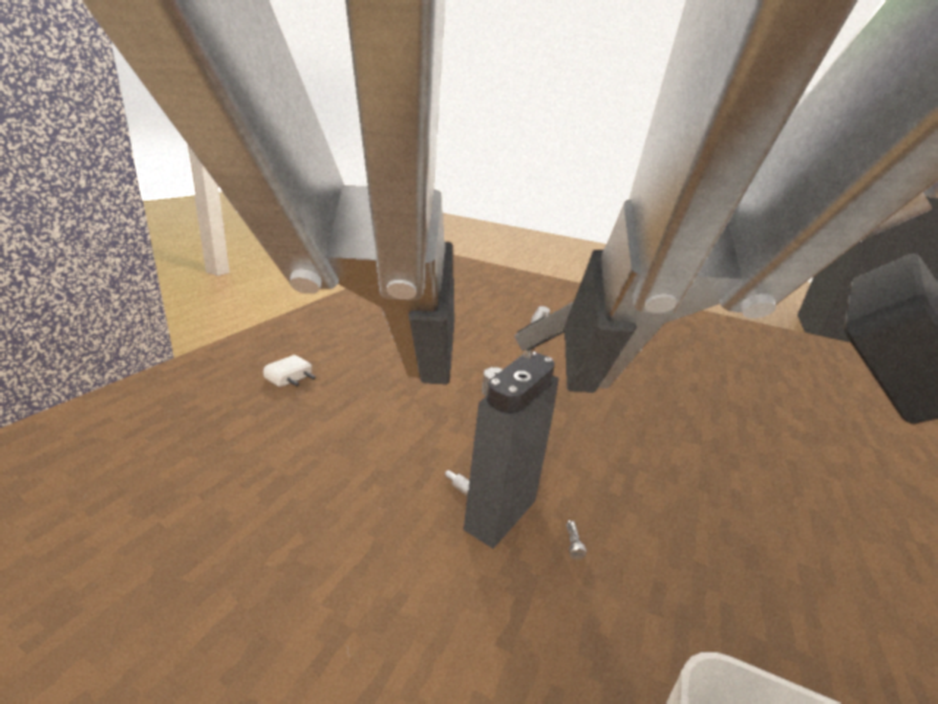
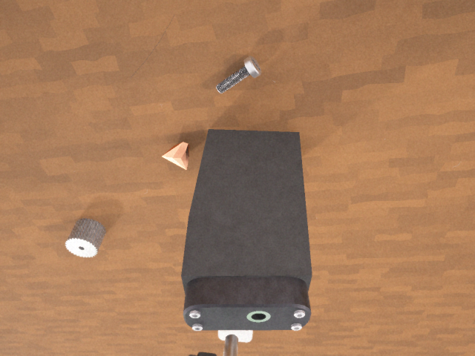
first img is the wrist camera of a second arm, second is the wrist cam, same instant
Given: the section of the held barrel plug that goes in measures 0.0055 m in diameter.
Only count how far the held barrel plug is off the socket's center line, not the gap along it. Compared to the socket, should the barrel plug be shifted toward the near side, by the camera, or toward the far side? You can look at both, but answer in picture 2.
Toward the near side, 4 mm.

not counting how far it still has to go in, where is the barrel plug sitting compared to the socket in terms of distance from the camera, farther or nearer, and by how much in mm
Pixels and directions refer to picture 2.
farther, 4 mm

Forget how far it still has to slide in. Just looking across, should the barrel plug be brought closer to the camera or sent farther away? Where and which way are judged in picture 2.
closer

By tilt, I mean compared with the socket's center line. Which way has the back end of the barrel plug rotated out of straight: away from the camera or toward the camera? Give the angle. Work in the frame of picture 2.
Toward the camera, 10°

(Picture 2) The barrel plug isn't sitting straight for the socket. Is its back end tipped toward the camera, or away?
Toward

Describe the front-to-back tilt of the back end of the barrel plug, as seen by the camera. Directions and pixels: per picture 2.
Leaning toward the camera

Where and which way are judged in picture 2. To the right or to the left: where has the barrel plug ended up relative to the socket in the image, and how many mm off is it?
To the left, 11 mm

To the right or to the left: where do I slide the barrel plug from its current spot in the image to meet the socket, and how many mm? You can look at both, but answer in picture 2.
To the right, 11 mm

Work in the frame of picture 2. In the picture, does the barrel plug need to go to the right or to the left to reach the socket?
It needs to go to the right.
